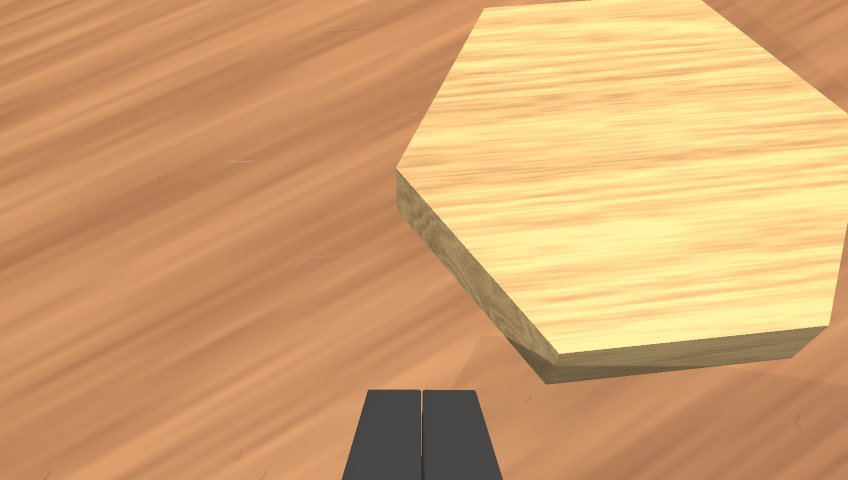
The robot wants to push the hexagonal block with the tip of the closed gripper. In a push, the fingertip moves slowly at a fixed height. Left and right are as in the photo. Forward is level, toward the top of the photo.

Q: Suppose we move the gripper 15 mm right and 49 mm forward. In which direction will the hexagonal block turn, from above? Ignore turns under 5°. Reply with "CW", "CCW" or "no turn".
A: CW
